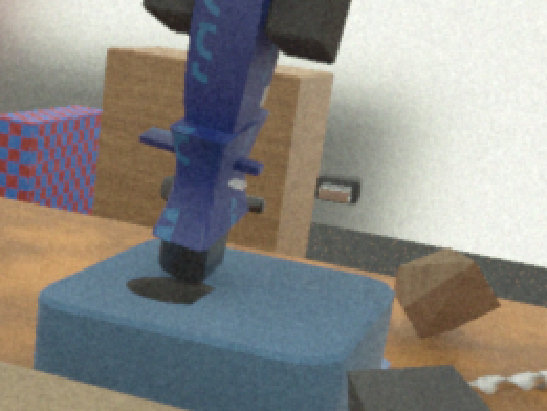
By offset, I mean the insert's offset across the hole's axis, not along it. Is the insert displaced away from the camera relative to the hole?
Yes
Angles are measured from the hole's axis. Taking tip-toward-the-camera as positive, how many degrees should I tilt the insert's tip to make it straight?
10 degrees
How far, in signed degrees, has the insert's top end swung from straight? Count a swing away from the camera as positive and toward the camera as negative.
-10°
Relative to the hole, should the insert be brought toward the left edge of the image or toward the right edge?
It should be brought toward the left edge.
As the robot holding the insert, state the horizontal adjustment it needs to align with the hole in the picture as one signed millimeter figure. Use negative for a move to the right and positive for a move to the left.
+3 mm
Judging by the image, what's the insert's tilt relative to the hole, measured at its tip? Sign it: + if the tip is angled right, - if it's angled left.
-4°
